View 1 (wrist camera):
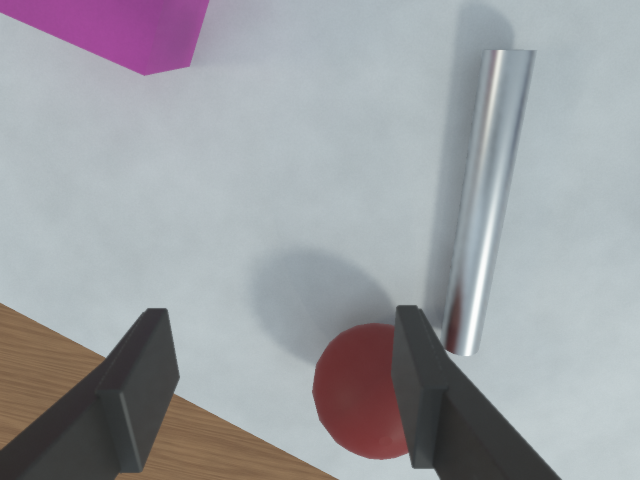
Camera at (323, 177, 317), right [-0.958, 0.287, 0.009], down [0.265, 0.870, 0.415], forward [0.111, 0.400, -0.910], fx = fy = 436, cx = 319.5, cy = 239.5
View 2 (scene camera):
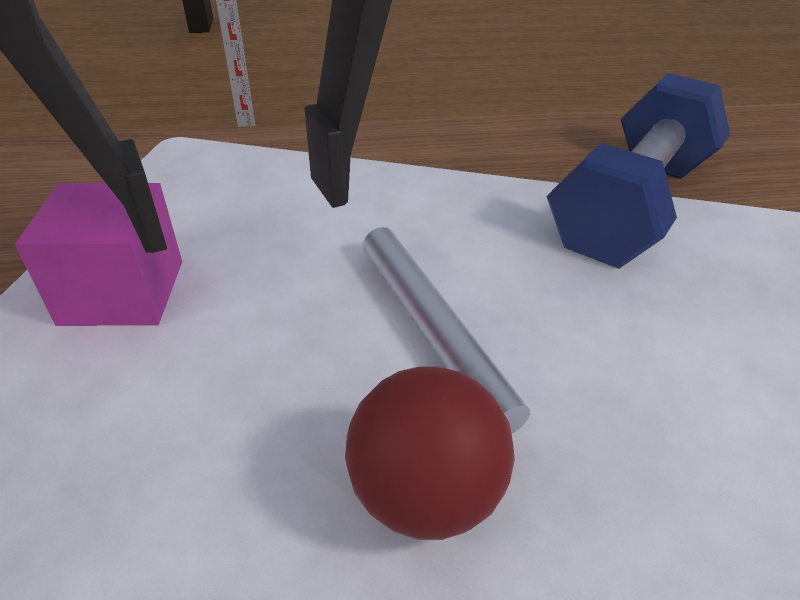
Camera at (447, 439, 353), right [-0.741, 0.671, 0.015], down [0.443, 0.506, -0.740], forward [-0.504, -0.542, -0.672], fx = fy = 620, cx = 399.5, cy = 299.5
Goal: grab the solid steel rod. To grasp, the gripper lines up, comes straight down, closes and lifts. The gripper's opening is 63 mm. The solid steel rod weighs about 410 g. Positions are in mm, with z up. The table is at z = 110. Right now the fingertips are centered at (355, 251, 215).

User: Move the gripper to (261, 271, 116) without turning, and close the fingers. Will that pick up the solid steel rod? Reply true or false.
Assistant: true
